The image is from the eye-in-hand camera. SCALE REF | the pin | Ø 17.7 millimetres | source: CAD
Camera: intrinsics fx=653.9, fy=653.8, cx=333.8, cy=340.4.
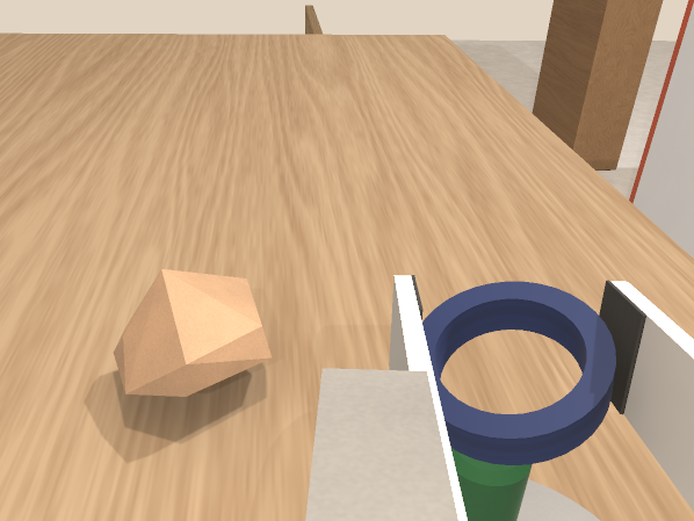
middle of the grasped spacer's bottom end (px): [509, 382]
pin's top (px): [488, 445]
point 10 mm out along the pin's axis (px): [497, 407]
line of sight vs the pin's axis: 47°
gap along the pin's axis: 16.6 mm
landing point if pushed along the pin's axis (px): [495, 447]
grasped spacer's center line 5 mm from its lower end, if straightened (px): [514, 360]

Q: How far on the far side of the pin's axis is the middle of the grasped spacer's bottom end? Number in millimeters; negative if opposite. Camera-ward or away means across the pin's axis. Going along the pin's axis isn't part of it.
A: -0.2

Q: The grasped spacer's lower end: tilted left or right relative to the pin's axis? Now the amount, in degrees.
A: 9° right

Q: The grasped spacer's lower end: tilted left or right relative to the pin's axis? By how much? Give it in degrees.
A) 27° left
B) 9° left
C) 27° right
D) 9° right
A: D

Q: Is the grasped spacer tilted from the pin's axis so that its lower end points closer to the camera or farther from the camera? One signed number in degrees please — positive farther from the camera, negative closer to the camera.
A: 18

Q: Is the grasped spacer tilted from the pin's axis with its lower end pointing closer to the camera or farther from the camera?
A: farther

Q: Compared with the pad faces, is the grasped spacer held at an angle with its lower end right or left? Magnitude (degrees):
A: 13° right
